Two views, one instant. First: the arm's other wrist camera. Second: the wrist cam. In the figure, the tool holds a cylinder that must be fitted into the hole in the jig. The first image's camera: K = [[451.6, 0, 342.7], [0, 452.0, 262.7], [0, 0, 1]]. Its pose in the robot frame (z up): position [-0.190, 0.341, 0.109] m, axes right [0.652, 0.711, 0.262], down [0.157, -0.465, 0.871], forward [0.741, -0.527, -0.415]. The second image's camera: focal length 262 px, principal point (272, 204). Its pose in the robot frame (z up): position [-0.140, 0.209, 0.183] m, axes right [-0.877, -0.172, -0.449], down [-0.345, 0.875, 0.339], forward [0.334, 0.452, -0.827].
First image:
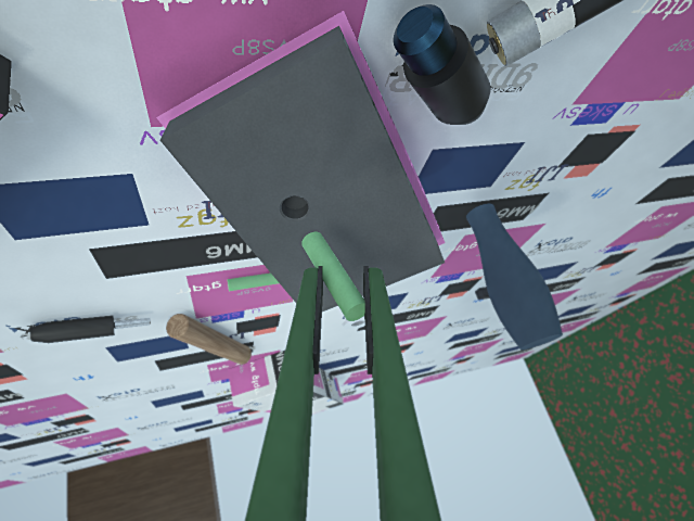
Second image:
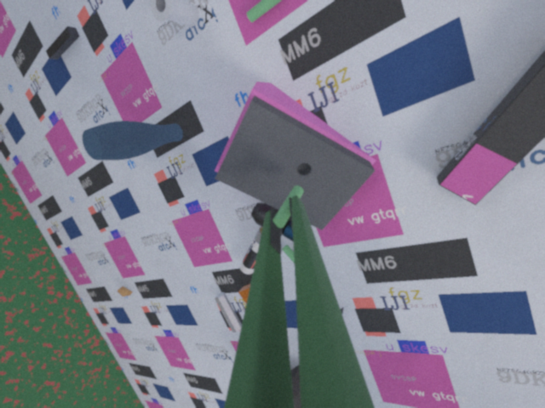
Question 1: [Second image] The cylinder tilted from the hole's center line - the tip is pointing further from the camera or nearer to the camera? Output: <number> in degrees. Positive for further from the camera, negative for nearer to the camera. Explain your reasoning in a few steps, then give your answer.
Tip at (298, 190)
20 mm back along its center line: (284, 212)
If it were straight, that would be at (298, 210)
The difference has a component of 3.2 px further from the camera
At about 1.51 px/mm, that's 3.2 / 1.51 = 2.1 mm
Its tail end leans asin(2.1 / 20) = 6° that way, so its tip points nearer to the camera
Answer: -6

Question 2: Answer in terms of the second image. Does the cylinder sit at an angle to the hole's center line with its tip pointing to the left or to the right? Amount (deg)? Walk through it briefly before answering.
Tip at (298, 190)
20 mm back along its center line: (284, 212)
If it were straight, that would be at (298, 210)
The difference has a component of 13.6 px to the left
At about 1.9 px/mm, that's 13.6 / 1.9 = 7.2 mm
Its tail end leans asin(7.2 / 20) = 21° that way, so its tip points to the right
Answer: Right, 21 deg

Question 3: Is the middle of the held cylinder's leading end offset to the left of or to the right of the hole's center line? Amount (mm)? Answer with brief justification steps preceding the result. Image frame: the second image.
Tip at (298, 190), hole at (304, 169)
Gap along the axis ≈ 18.5 mm
Pushed straight in, it lands at (298, 174)
Its miss has a component of 5.9 px to the left
Scale that way ≈ 1.58 px/mm
Offset = 5.9 / 1.58 = 3.7 mm
Answer: Left, 3.7 mm

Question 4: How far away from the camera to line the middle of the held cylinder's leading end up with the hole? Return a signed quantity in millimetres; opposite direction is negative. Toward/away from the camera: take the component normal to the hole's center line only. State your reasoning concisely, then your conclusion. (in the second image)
The second image: tip at (298, 190), hole at (304, 169)
The first image: tip at (312, 240), hole at (294, 208)
Let g be the gap along the axis, d the offset away from the second image's camera, and s the offset to the right in the second image
s ≈ -3.7 mm
In the second image it looks 11.7 mm out along the axis: 0.47 g + 0.88 d + 0.02 s = 11.7
In the first image it looks 9.1 mm out along the axis: 0.56 g - 0.74 d - 0.38 s = 9.1
Solving: g = 18.4 mm, d = 3.5 mm
Answer: -3.5
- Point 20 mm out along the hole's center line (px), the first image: (295, 247)
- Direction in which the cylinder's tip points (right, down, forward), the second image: [0.42, -0.63, 0.65]
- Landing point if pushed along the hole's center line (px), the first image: (310, 205)

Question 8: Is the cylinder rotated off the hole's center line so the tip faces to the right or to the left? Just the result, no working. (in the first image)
Left

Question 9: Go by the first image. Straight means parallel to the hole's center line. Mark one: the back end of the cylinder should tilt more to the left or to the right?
left

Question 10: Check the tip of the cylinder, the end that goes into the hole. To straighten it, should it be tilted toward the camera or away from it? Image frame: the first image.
Away from it

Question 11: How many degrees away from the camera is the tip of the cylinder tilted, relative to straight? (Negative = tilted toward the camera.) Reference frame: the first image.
-5°
